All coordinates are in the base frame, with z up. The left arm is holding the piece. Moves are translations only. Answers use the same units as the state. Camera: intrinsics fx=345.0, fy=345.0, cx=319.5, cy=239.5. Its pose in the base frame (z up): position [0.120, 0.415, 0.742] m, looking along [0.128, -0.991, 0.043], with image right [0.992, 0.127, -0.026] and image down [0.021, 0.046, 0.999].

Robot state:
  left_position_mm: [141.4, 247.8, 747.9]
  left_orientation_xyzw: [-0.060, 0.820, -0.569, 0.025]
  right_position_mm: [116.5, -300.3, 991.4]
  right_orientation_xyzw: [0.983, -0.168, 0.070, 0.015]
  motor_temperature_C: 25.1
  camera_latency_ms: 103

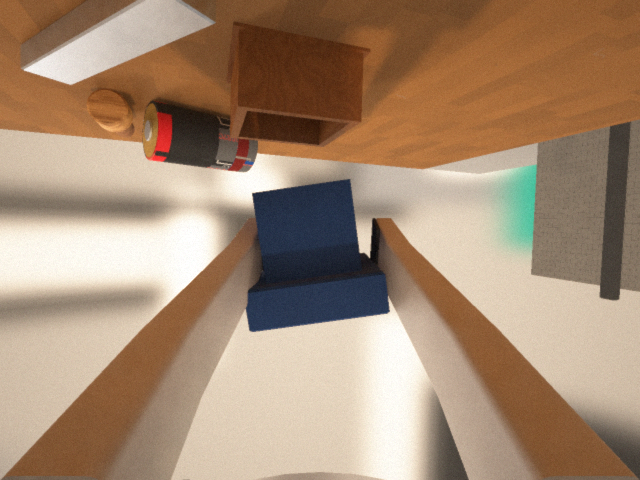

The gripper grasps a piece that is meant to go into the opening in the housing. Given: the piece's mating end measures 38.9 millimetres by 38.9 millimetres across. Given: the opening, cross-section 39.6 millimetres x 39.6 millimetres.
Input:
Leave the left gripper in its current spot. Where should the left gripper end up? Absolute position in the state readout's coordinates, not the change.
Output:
[141.4, 247.8, 747.9]
